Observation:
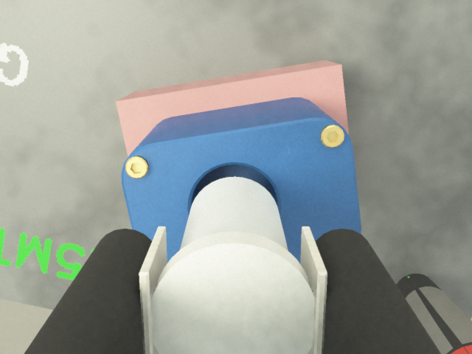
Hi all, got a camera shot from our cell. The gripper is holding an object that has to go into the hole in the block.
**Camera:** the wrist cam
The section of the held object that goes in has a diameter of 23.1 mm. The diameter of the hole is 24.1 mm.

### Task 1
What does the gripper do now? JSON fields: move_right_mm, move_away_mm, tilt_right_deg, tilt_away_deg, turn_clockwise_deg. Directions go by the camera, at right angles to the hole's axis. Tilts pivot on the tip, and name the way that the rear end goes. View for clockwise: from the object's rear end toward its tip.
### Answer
{"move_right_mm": 0.0, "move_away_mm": 0.2, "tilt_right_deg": 0, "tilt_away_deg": 0, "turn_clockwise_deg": 0}
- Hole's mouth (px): (234,207)
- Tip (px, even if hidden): (234,218)
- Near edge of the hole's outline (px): (234,165)
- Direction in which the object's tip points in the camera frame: [0.00, -0.26, 0.97]
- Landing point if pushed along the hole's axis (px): (234,207)
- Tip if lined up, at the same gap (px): (234,219)
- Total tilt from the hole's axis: 0 degrees
